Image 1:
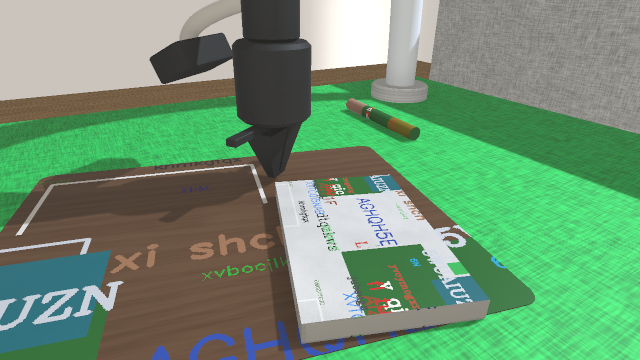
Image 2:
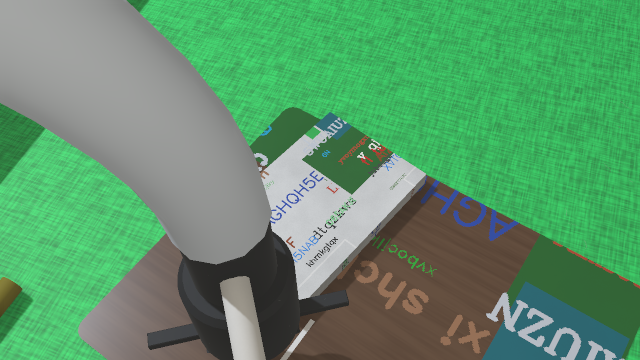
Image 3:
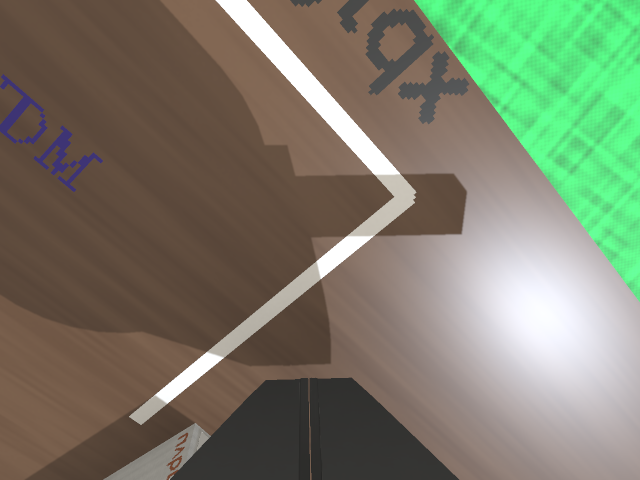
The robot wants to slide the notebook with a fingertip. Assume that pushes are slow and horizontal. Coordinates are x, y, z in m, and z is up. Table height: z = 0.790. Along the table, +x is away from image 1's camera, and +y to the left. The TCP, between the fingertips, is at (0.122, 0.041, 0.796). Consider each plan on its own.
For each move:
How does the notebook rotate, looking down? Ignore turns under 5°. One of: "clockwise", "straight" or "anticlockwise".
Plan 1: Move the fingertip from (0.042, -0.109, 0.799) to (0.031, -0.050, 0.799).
straight
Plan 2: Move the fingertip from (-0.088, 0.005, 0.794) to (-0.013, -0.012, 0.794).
straight
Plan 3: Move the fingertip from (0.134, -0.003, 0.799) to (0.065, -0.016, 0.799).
straight
